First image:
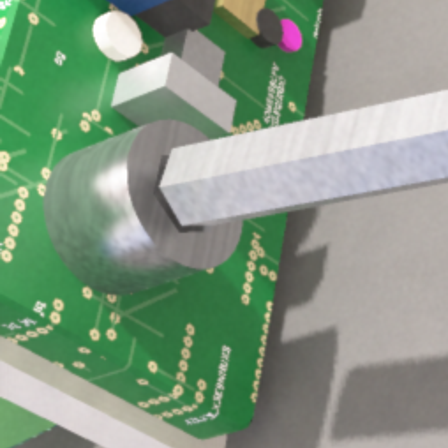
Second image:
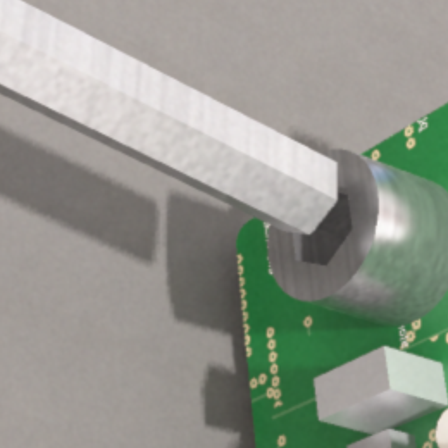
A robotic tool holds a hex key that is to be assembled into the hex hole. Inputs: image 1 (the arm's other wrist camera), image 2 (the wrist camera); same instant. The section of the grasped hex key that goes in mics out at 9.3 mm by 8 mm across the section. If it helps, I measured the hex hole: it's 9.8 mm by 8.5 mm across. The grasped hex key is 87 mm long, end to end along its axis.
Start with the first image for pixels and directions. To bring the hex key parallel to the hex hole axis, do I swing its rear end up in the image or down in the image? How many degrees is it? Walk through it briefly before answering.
Tip at (190, 187)
30 mm back along its center line: (411, 144)
If it were straight, that would be at (417, 107)
The difference has a component of 32.9 px down in the image
At about 10.42 px/mm, that's 32.9 / 10.42 = 3.2 mm
Its rear end leans asin(3.2 / 30) = 6° that way, so its tip points up in the image
So: up, 6°
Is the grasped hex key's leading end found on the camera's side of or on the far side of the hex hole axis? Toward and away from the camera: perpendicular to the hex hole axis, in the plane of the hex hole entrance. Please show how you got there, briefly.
The first image: tip at (190, 187), hex hole at (186, 194)
The second image: tip at (313, 198), hex hole at (321, 224)
Let g be the gap along the axis, d the offset away from the first image's camera, and s the offset downward in the first image
s ≈ -0.5 mm
In the first image it looks 0.6 mm out along the axis: 0.75 g + 0.66 d = 0.6
In the second image it looks -2.3 mm across the axis (down is positive): 0.99 d - 0.15 s = -2.3
Solving: g = 2.9 mm, d = -2.4 mm
So: camera's side
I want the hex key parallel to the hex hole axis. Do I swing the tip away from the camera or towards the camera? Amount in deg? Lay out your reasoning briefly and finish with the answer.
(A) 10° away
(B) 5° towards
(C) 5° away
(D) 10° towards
If it were straight, the hex key would be seen about 49° from end-on
It's seen about 44° from end-on
Its rear end leans 49 - 44 = 5° towards the camera, so its tip points away from the camera
So: B
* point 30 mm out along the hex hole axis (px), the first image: (409, 115)
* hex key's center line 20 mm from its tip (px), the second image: (162, 123)
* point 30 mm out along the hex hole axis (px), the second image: (92, 147)
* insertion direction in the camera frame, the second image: [0.85, 0.27, 0.46]
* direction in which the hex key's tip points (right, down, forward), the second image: [0.84, 0.38, 0.38]
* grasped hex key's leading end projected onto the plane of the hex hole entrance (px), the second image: (333, 205)
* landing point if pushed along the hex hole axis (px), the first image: (170, 194)
